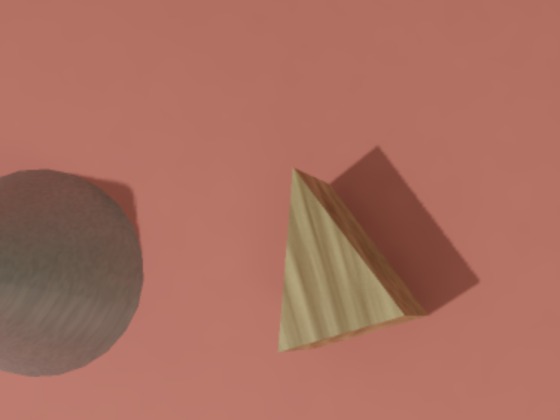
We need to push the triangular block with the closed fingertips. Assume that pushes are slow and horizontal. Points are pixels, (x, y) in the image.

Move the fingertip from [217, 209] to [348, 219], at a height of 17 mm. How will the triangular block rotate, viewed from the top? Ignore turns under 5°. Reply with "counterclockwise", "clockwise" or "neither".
clockwise

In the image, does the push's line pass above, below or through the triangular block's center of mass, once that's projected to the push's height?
Above it

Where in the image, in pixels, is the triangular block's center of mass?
[342, 280]

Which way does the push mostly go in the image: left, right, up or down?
right
